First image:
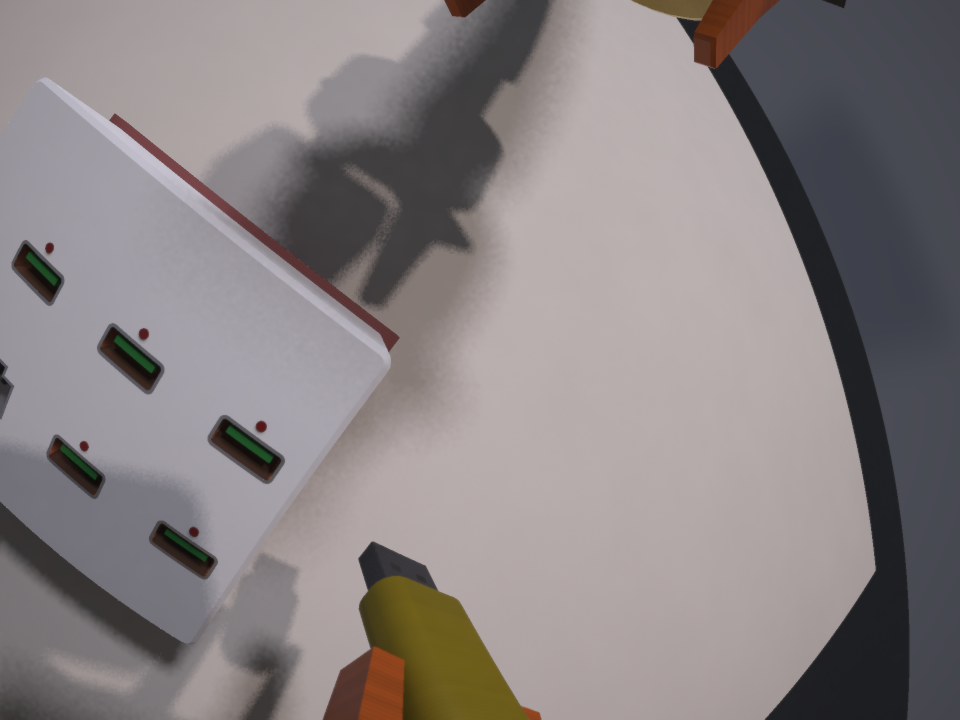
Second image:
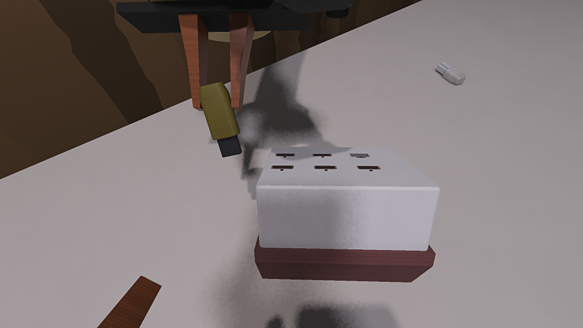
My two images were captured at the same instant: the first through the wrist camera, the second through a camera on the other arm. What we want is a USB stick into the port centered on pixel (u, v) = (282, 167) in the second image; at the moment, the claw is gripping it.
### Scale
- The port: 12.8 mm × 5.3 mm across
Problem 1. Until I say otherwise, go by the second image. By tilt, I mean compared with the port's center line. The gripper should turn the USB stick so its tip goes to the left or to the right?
So the tip goes to the left.
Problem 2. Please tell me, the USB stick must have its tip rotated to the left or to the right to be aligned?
To the left.
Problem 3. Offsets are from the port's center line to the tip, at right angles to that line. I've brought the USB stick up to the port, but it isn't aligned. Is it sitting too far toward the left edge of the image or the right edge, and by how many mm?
The left edge, 30.7 mm
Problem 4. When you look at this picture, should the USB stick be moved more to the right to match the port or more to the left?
right
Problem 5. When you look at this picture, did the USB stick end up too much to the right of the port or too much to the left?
left
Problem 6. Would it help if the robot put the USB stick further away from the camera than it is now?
No
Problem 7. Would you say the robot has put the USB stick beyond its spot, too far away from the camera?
Yes
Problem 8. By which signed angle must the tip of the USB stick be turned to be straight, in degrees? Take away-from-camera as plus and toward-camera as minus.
+3°
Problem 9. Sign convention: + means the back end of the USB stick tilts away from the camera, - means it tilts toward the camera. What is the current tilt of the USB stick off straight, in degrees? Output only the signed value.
+3
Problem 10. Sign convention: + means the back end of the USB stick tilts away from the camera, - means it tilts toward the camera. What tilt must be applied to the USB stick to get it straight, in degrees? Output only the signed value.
-3
